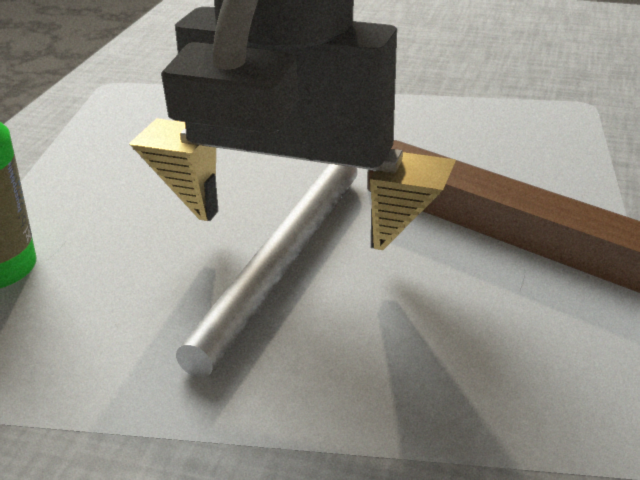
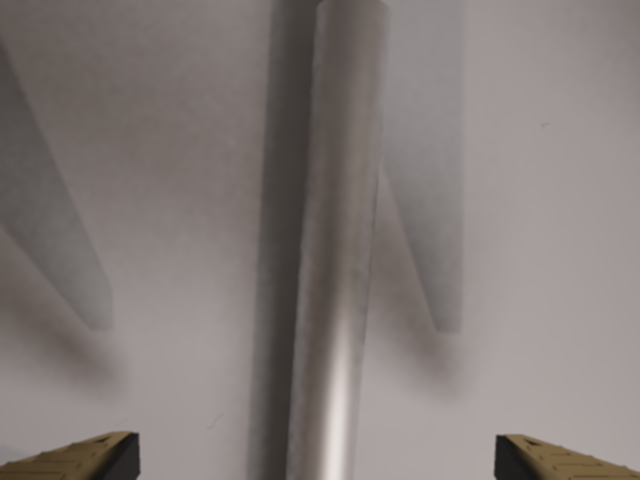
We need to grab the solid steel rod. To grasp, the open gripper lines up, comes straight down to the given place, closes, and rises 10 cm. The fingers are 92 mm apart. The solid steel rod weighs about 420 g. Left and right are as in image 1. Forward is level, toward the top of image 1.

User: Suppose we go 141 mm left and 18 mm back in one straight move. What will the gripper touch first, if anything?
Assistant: The solid steel rod

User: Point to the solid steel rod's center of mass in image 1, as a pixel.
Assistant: [280, 251]
